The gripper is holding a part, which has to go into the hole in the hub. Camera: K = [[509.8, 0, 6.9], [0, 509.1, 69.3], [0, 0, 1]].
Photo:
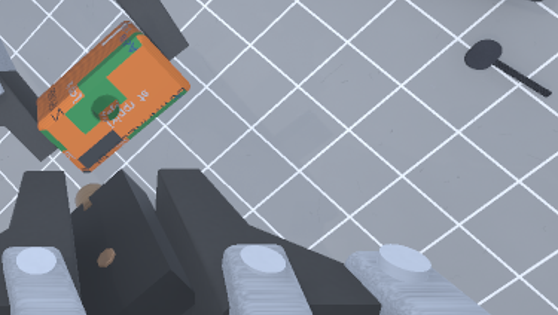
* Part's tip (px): [92, 199]
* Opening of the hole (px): [106, 109]
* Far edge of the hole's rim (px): [110, 121]
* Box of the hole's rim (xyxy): [92, 96, 120, 122]
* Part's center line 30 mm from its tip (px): [131, 299]
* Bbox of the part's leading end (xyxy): [75, 182, 110, 215]
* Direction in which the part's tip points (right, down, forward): [-0.01, -0.20, 0.98]
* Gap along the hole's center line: 43.2 mm
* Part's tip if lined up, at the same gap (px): [140, 188]
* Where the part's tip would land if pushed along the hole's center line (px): [73, 117]

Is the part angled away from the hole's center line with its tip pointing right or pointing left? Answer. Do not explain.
Left

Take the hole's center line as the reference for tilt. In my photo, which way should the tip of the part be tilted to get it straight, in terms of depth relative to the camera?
Toward the camera

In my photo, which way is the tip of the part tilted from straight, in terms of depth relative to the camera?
Away from the camera
